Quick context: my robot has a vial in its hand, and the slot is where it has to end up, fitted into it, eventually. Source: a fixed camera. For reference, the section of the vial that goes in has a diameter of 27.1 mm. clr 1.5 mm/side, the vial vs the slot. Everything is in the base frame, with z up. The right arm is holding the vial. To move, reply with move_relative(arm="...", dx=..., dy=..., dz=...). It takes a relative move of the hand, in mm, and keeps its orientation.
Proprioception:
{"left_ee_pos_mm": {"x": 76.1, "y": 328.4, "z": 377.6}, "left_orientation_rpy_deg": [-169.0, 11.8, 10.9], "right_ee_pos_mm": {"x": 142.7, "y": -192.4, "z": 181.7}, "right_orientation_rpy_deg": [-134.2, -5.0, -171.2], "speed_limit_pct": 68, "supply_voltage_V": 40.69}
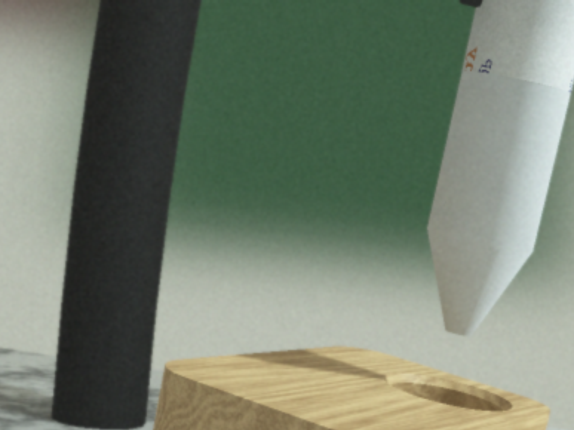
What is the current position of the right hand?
{"x": 142.7, "y": -192.4, "z": 181.7}
